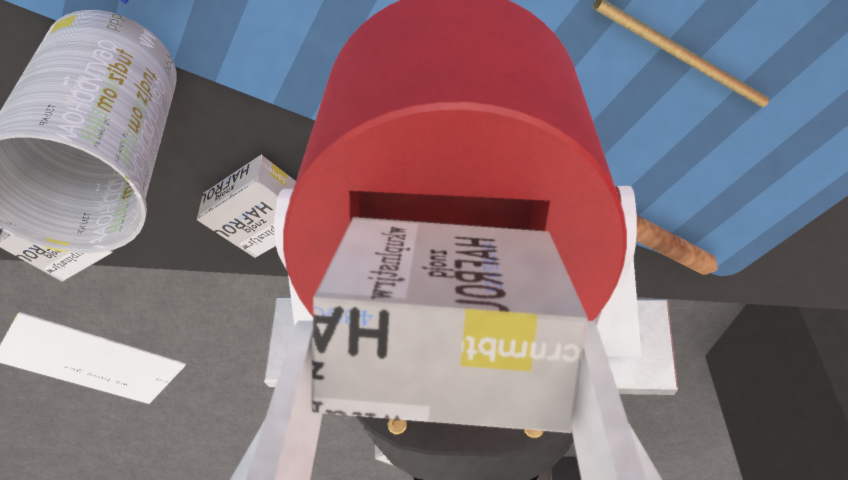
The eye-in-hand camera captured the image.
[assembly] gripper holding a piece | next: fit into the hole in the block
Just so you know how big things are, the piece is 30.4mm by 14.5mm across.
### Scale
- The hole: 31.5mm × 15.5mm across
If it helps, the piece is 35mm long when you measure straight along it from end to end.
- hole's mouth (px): (446, 235)
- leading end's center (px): (447, 267)
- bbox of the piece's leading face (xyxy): [350, 216, 548, 317]
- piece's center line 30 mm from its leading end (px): (445, 349)
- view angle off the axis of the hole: 36 degrees
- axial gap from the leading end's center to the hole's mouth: 5.3 mm
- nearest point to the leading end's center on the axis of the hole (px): (446, 255)
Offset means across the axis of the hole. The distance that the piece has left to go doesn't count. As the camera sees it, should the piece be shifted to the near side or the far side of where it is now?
the near side
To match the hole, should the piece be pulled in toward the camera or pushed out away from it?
Pulled in
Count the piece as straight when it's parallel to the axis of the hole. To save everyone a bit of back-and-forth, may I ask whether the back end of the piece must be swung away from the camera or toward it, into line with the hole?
Away
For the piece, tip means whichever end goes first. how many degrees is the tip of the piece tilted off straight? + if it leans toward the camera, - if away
-19°
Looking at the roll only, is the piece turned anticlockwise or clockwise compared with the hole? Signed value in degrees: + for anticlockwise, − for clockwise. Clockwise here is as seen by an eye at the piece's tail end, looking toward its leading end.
-1
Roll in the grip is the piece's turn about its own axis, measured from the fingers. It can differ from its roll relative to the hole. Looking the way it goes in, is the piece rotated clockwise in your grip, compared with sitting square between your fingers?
Yes
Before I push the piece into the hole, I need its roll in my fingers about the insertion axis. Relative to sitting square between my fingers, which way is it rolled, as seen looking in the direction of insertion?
Clockwise
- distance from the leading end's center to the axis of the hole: 2.4 mm
